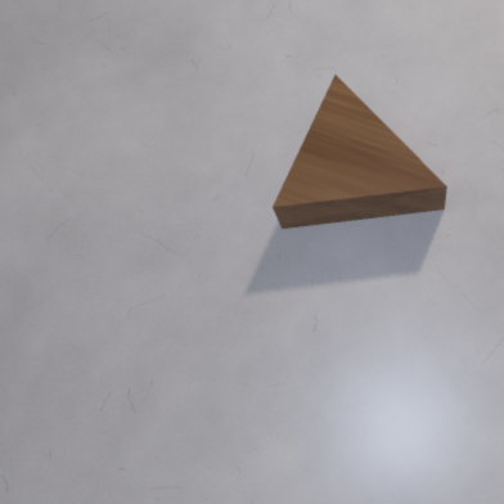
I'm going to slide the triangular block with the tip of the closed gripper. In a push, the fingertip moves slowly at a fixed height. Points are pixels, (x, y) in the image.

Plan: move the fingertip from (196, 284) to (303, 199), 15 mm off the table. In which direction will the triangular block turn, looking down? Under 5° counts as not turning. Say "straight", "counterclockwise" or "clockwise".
straight
